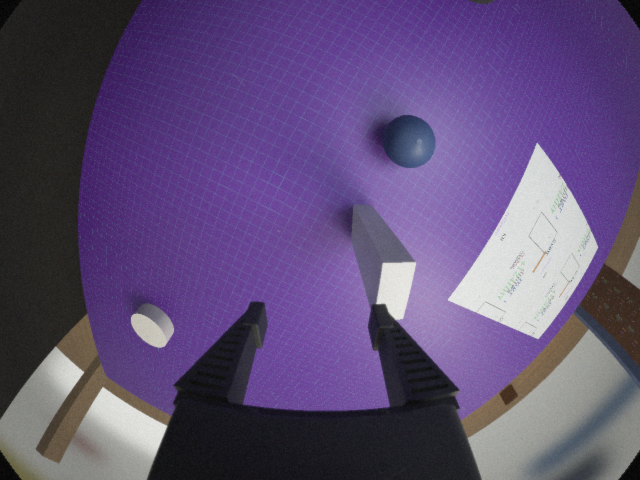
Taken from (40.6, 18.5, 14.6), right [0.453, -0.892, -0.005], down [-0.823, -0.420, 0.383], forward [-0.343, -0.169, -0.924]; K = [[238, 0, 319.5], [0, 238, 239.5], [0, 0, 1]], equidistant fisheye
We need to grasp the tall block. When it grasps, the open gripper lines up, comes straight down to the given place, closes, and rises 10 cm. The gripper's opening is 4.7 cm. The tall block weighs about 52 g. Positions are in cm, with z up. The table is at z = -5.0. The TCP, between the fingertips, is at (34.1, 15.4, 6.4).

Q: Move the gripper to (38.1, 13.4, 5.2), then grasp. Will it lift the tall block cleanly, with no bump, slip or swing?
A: Yes.
